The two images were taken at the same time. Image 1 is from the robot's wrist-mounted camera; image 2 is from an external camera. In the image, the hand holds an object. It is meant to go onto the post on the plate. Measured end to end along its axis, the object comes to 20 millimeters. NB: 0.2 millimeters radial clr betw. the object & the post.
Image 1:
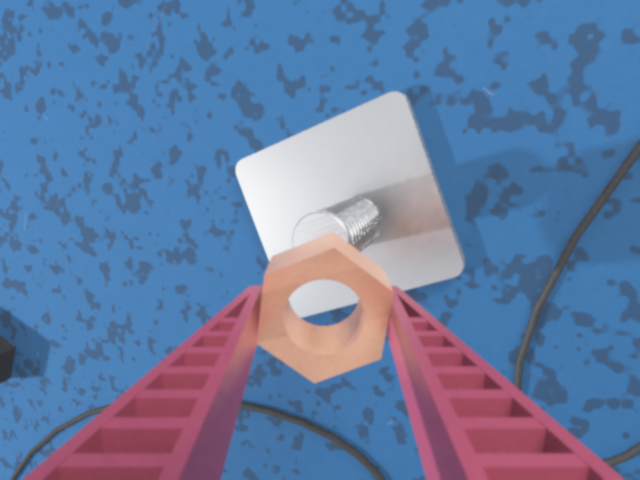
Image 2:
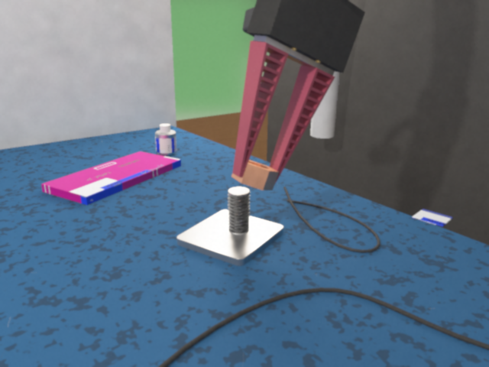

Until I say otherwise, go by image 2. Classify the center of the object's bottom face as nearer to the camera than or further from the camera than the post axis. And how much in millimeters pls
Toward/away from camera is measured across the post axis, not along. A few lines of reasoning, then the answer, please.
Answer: Image 2: leading end at [251, 183], post at [238, 190]
Image 1: leading end at [323, 293], post at [320, 243]
Let g be the gap along the axis, d the offset away from image 2's camera, and s the offset to the right in image 2
s ≈ 13.3 mm
In image 2 it looks 7.1 mm out along the axis: 0.93 g + 0.36 d - 0.01 s = 7.1
In image 1 it looks 7.4 mm out along the axis: 0.42 g - 0.84 d - 0.34 s = 7.4
Solving: g = 11.1 mm, d = -8.6 mm
So: nearer, 8.6 mm

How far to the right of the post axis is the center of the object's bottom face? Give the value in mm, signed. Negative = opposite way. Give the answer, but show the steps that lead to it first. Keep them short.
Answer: Leading end at [251, 183], post at [238, 190]
Gap along the axis ≈ 11.1 mm
Pushed straight on, it lands at [251, 193]
Its miss has a component of 12.8 px to the right
Scale that way ≈ 0.96 px/mm
Offset = 12.8 / 0.96 = 13.3 mm
So: 13.3

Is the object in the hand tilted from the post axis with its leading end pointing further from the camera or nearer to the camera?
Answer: nearer

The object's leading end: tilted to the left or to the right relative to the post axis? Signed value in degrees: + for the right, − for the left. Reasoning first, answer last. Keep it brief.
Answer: Leading end at [251, 183]
20 mm back along its center line: [258, 165]
If it were straight, that would be at [252, 165]
The difference has a component of 6.1 px to the right
At about 0.99 px/mm, that's 6.1 / 0.99 = 6.2 mm
Its rear end leans asin(6.2 / 20) = 18° that way, so its leading end points to the left
So: -18
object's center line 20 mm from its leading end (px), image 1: [324, 317]
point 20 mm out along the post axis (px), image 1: [297, 256]
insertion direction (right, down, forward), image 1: [0.36, -0.20, 0.91]
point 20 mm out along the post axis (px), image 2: [239, 172]
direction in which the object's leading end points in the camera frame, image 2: [-0.32, 0.94, 0.15]
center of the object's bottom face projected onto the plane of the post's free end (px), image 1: [334, 284]
